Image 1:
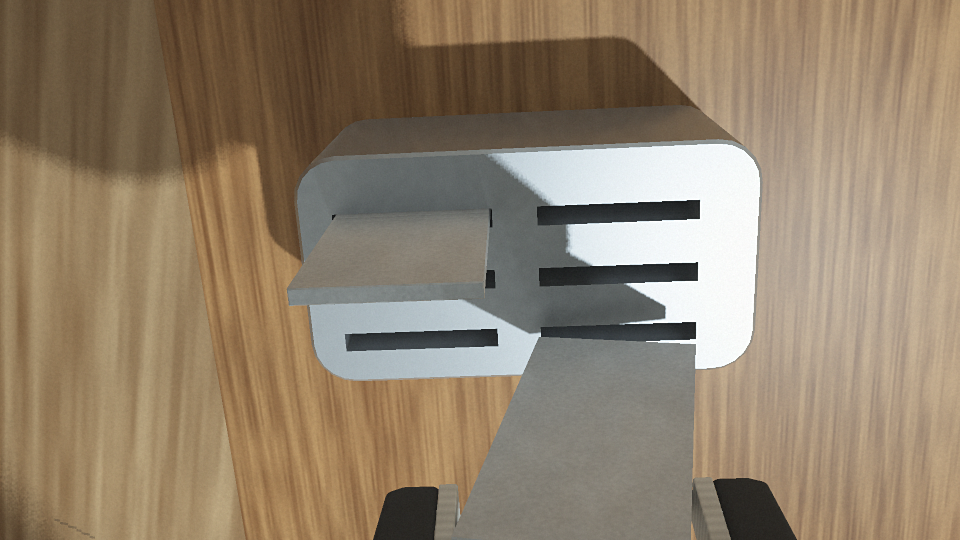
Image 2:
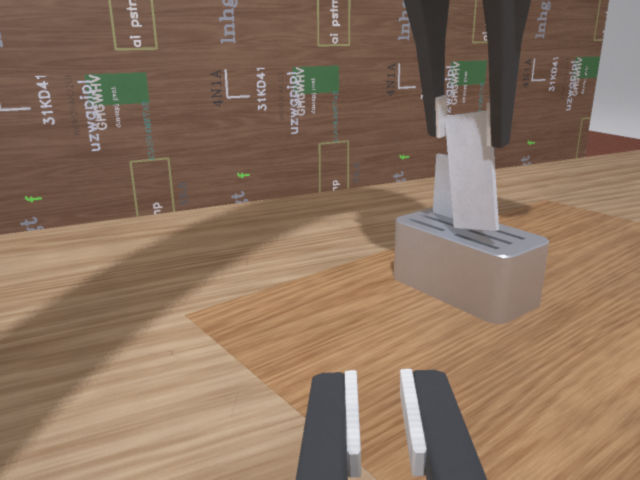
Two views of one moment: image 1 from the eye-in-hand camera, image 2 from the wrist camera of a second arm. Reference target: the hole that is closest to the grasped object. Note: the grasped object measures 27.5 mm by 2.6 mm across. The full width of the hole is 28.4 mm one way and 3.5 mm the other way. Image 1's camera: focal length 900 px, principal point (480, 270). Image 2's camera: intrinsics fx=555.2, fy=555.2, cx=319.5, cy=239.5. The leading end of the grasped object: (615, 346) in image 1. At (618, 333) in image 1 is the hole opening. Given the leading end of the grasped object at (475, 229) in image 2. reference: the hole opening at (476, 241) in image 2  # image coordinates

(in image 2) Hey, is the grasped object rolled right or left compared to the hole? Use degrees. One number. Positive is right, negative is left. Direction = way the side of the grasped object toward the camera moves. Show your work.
Across its tip, its midline runs from (455, 227) to (497, 230)
Matched to the hole, that would run from (455, 227) to (497, 230)
So it's rolled about 0°
Answer: 0
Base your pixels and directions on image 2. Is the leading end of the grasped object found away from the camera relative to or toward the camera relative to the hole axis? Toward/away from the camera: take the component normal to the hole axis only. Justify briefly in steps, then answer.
Image 2: tip at (475, 229), hole at (476, 241)
Image 1: tip at (615, 346), hole at (618, 333)
Let g be the gap along the axis, d the offset away from image 2's camera, and s the offset to the right in image 2
s ≈ -0.8 mm
In image 2 it looks 6.5 mm out along the axis: 0.94 g + 0.34 d = 6.5
In image 1 it looks 2.1 mm out along the axis: 0.41 g - 0.85 d - 0.34 s = 2.1
Solving: g = 6.6 mm, d = 1.0 mm
Answer: away
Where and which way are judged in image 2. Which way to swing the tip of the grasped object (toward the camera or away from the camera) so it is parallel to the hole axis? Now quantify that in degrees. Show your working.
If it were straight, the grasped object would be seen about 71° from end-on
It's seen about 79° from end-on
Its rear end leans 79 - 71 = 8° away from the camera, so its tip points toward the camera
Answer: 8° away
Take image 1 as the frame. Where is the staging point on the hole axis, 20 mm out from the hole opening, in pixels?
(632, 381)
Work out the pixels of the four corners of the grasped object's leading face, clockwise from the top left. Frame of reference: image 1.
(539, 336), (696, 343), (695, 357), (539, 349)
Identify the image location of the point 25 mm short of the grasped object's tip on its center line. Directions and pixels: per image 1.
(600, 412)
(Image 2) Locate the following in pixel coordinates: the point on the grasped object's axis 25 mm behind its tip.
(472, 182)
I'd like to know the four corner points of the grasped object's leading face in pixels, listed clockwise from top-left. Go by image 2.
(453, 227), (457, 227), (499, 230), (496, 231)
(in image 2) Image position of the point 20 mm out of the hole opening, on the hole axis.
(479, 205)
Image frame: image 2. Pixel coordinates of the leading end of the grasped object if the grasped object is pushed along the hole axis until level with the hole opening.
(474, 240)
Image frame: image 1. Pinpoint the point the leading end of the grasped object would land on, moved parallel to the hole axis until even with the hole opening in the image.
(611, 331)
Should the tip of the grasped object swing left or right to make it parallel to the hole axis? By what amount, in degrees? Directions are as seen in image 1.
11° left
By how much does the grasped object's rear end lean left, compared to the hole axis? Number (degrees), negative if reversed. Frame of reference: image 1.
11
